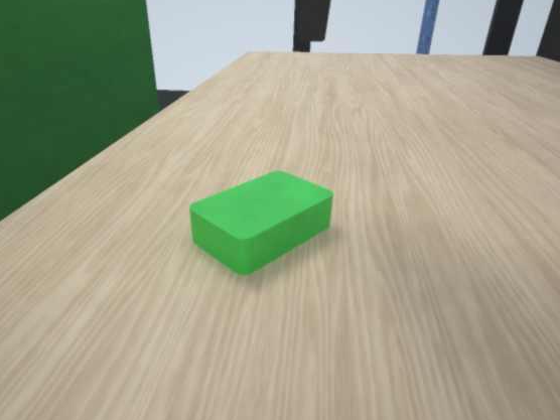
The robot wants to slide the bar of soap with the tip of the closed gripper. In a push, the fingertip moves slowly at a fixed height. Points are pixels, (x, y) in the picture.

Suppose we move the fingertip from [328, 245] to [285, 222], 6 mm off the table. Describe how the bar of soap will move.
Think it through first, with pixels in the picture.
In the picture, it goes mostly left.
The center of mass is at [263, 215]. Projected to the push's height, it's at [263, 224].
The push's line passes above the center of mass.
Pushing left, above the center of mass, turns it counterclockwise.
Answer: It slides, and turns counterclockwise by about 30° (seen from above).
